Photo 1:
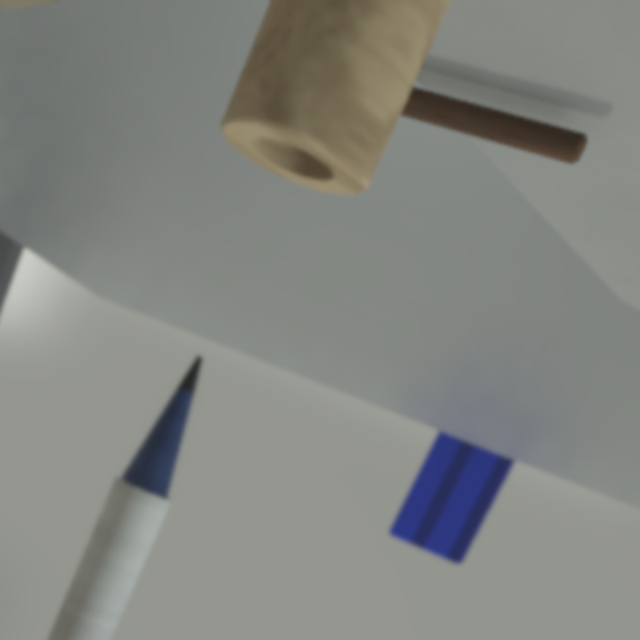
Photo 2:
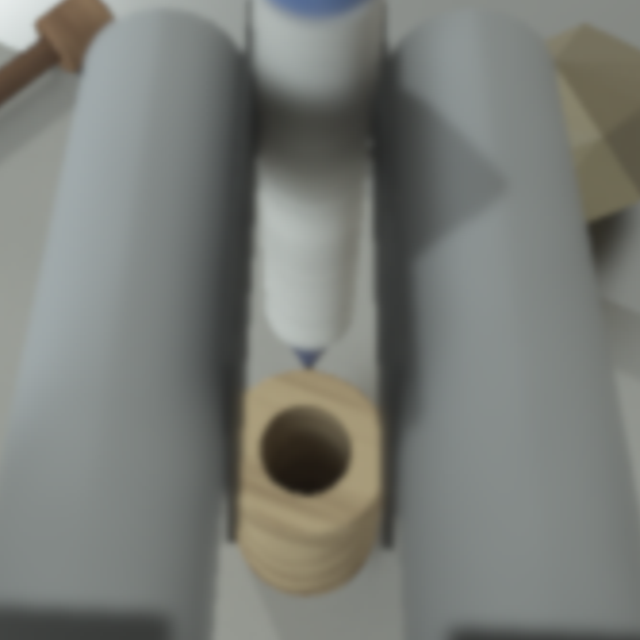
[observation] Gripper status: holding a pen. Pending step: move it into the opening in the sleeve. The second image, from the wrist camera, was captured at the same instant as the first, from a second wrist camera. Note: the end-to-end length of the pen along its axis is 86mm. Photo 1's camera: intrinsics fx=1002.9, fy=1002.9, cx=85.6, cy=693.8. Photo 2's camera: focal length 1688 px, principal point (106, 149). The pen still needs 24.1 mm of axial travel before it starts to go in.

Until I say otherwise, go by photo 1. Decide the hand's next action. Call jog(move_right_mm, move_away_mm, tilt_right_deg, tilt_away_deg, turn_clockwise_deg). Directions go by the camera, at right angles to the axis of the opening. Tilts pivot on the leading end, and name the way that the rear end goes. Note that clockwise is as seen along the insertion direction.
jog(1.1, -2.2, 0, -1, 0)
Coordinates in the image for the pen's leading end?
(200, 356)
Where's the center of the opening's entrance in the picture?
(292, 159)
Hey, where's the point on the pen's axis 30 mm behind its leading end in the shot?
(107, 573)
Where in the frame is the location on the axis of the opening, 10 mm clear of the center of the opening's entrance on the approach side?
(256, 245)
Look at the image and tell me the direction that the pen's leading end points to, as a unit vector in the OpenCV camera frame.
[0.39, -0.88, -0.28]
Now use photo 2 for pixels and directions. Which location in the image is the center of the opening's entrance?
(305, 450)
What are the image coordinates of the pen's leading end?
(308, 367)
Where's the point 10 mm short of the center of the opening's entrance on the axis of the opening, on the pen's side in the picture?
(305, 427)
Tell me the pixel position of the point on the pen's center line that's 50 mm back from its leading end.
(314, 160)
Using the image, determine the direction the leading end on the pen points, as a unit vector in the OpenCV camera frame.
[0.10, 0.42, 0.90]
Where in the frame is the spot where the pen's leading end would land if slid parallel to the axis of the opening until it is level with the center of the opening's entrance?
(307, 429)
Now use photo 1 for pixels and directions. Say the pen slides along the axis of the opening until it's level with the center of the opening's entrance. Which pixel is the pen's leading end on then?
(282, 161)
